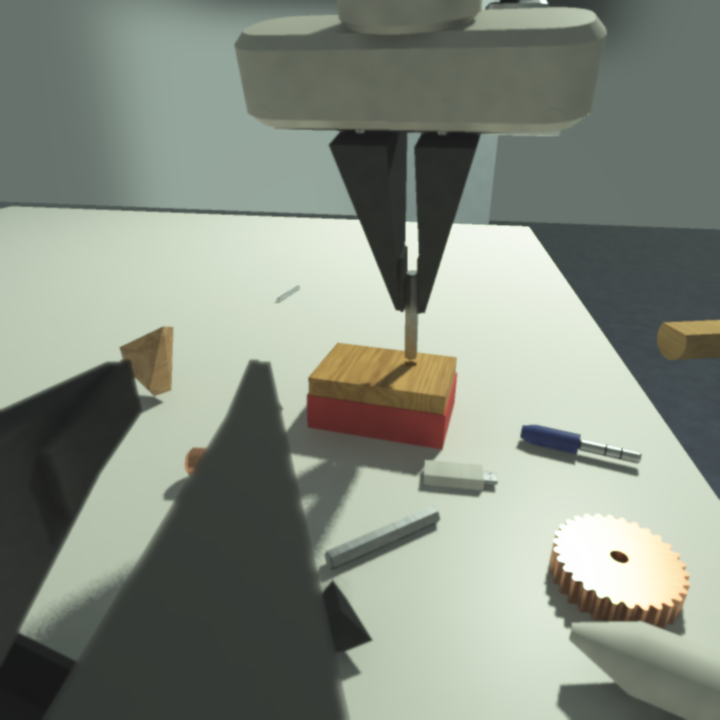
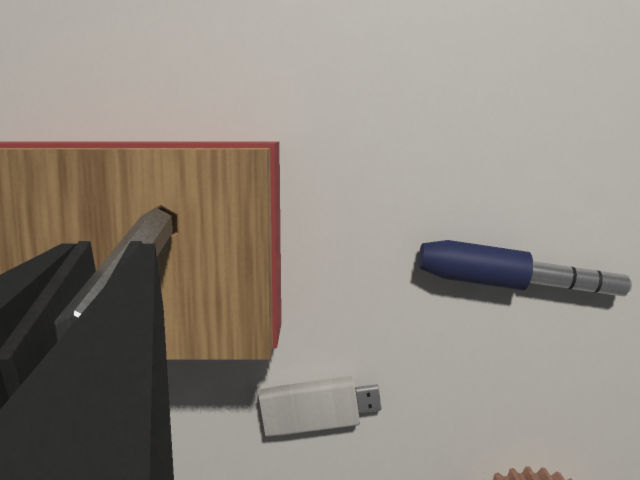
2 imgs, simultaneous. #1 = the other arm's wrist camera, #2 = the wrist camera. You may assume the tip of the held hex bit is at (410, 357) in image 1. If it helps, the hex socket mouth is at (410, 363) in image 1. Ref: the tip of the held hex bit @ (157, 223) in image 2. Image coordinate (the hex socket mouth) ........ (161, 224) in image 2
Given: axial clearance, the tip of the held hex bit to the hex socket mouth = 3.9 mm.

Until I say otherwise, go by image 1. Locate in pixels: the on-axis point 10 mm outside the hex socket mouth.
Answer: (410, 348)

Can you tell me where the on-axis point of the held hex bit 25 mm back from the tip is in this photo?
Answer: (411, 320)

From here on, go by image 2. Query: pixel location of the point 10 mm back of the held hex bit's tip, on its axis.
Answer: (147, 237)

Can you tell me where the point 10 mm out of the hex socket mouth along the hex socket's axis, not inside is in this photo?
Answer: (150, 231)

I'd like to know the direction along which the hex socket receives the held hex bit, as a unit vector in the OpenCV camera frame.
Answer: [0.00, -0.18, 0.98]

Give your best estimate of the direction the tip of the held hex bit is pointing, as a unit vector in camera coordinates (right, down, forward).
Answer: [-0.01, -0.35, 0.94]

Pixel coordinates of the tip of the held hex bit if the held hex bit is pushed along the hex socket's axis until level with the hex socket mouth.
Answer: (161, 220)

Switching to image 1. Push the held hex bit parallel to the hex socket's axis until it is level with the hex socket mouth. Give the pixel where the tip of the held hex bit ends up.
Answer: (410, 363)

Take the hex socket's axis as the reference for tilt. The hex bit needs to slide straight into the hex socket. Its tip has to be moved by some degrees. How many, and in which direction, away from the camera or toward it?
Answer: 10 degrees, toward the camera.

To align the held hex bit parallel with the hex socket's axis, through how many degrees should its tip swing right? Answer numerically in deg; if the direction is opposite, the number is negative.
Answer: -1

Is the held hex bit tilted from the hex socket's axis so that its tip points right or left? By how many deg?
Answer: 1° right

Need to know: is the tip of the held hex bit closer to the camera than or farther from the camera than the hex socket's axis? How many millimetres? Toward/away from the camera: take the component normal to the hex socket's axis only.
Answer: 0.8 mm farther

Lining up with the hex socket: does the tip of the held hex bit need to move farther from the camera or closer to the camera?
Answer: Closer

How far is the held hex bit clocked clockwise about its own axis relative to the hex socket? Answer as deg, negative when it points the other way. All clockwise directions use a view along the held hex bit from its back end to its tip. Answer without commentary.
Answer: 0
